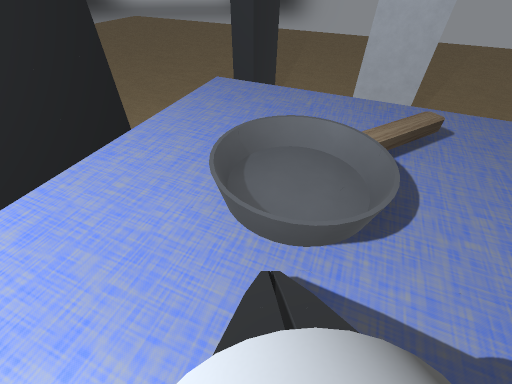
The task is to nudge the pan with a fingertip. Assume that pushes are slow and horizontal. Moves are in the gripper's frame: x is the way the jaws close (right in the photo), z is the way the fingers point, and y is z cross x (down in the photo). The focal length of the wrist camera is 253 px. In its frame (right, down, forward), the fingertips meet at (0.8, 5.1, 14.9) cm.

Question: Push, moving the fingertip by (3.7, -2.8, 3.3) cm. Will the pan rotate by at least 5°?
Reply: Yes.
